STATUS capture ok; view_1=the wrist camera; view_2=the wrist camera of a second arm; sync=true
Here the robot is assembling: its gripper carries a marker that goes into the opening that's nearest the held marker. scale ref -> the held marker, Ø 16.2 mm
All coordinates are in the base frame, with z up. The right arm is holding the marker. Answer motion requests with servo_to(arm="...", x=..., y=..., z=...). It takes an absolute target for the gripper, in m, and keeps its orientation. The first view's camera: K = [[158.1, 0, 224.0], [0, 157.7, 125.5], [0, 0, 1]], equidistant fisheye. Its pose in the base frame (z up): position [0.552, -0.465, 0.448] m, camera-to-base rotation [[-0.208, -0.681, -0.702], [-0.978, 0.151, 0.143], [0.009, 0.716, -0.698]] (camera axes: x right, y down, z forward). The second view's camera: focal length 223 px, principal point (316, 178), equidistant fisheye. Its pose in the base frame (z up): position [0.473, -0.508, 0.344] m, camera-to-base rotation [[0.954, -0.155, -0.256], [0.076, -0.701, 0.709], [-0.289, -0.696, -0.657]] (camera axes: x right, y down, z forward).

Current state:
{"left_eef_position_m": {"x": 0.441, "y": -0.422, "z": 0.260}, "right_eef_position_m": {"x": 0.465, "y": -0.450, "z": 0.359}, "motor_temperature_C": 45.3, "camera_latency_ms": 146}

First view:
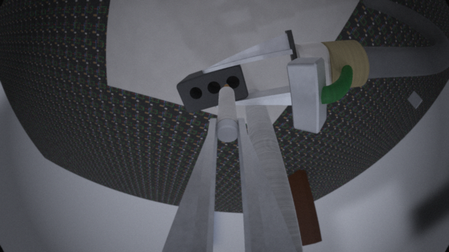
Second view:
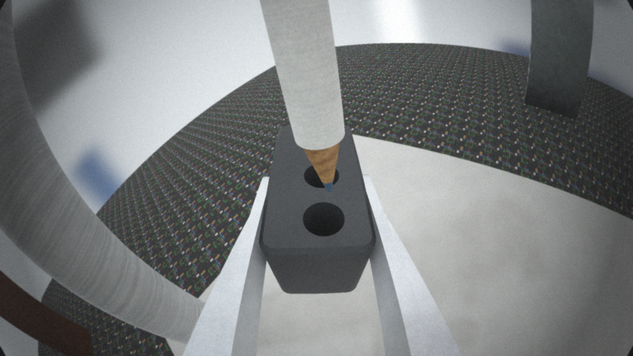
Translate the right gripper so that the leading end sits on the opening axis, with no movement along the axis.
servo_to(arm="right", x=0.463, y=-0.458, z=0.359)
